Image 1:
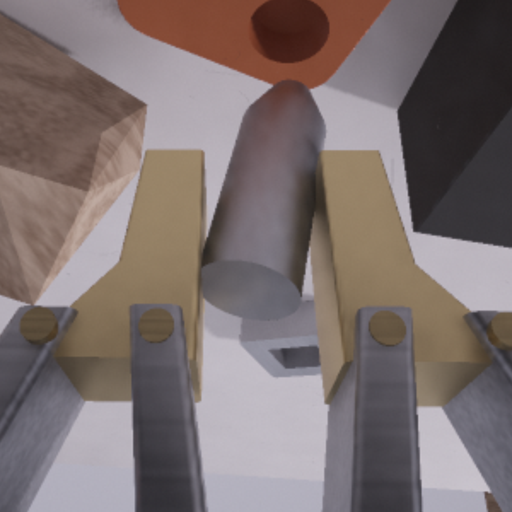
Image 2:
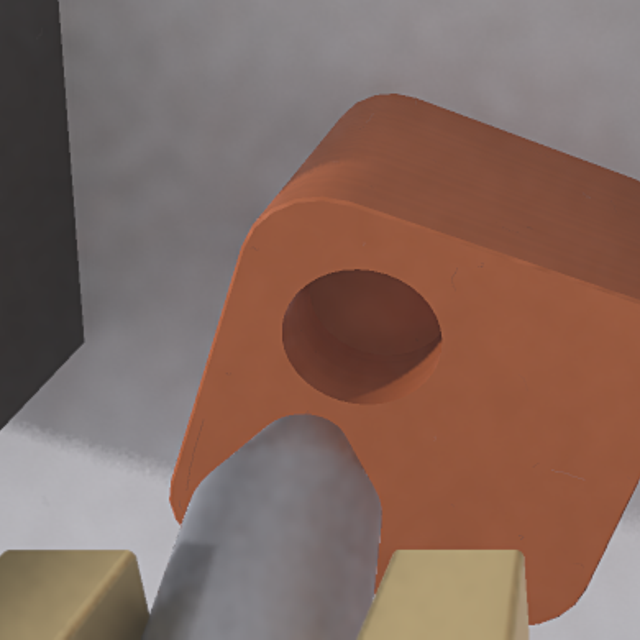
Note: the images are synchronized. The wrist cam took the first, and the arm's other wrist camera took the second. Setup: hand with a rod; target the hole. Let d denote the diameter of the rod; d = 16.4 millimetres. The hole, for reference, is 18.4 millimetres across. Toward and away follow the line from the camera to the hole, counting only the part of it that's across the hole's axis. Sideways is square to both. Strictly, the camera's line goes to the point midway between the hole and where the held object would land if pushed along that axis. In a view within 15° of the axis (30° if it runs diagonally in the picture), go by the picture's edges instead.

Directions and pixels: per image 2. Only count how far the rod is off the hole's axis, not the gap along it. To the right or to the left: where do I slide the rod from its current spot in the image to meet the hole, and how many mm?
To the right, 0.9 mm
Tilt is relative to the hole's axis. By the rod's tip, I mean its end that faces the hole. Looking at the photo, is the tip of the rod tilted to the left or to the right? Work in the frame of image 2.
To the left.
